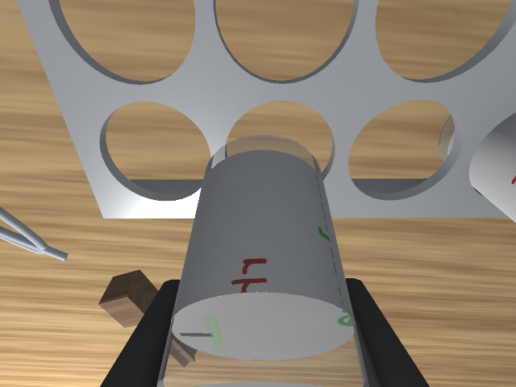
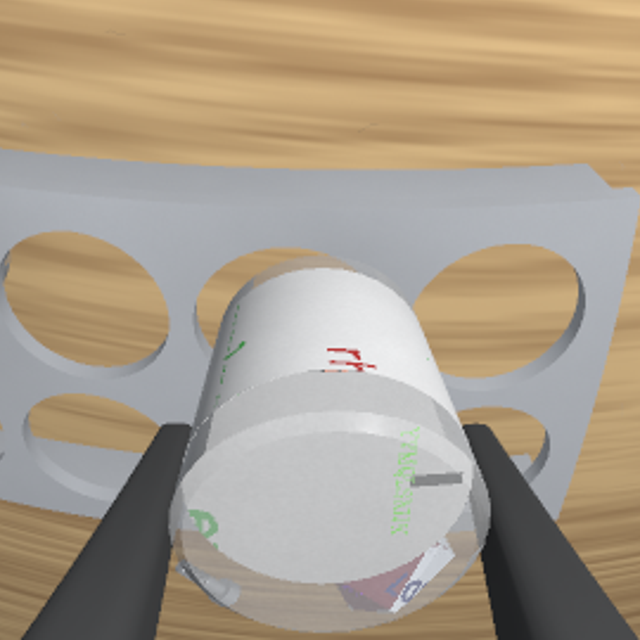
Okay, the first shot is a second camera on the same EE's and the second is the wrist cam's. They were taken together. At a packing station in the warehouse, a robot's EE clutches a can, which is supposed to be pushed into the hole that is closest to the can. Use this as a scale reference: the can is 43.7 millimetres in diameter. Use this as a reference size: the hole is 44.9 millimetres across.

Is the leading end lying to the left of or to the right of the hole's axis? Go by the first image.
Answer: left
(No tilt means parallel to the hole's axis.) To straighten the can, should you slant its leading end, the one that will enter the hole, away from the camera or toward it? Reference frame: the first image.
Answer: away
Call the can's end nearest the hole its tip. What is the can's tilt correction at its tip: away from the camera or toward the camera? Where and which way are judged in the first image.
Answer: The tip needs 11° away from the camera.
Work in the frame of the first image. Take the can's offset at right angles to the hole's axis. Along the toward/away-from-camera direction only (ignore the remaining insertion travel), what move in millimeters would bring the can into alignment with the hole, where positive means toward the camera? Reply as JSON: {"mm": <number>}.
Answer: {"mm": 3.7}
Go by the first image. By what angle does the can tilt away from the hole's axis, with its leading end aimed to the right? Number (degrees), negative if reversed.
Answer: 2
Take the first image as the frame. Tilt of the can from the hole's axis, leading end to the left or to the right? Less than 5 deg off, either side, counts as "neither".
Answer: neither
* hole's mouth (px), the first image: [279, 156]
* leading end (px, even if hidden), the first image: [262, 180]
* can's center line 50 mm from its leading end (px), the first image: [262, 312]
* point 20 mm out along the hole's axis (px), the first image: [283, 181]
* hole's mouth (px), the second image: [287, 326]
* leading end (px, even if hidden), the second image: [319, 342]
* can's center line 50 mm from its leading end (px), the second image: [326, 469]
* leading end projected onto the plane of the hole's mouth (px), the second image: [318, 312]
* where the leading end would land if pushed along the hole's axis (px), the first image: [262, 165]
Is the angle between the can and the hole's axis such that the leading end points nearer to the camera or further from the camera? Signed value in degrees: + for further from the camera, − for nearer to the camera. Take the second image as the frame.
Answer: 11
